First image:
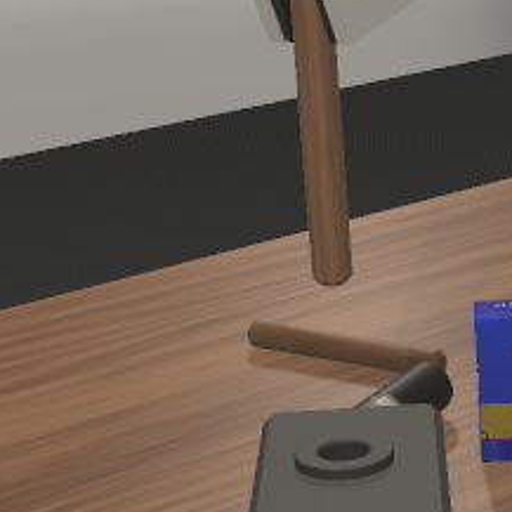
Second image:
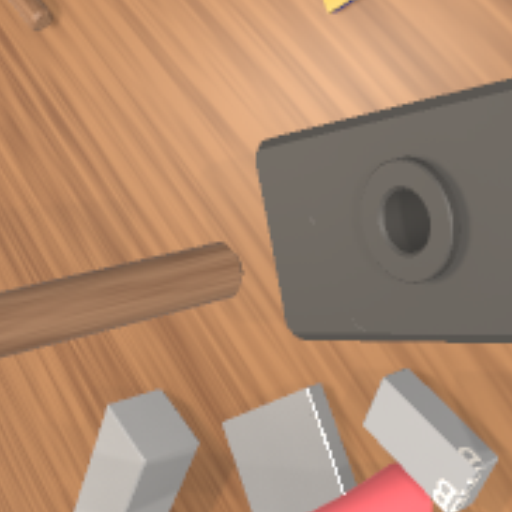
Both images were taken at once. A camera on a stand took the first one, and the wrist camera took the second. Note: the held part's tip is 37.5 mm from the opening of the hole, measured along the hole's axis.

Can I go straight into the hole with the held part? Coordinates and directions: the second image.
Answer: Yes. It's lined up and straight, so slide it straight in.
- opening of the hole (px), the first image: [343, 450]
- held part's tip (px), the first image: [333, 282]
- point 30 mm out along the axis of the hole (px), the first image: [333, 316]
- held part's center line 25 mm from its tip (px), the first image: [323, 163]
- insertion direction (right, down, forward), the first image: [0.07, 0.94, 0.34]
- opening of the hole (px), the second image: [403, 221]
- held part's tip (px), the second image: [231, 268]
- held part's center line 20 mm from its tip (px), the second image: [116, 296]
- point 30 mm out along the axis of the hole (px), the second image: [272, 254]
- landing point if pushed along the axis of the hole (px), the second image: [401, 225]
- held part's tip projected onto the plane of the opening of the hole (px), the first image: [345, 451]
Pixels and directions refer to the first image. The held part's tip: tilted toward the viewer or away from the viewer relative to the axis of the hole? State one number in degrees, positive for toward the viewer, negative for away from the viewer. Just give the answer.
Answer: 0
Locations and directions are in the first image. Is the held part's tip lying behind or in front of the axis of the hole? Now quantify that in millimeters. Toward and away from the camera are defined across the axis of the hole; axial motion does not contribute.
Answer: in front, 1 mm
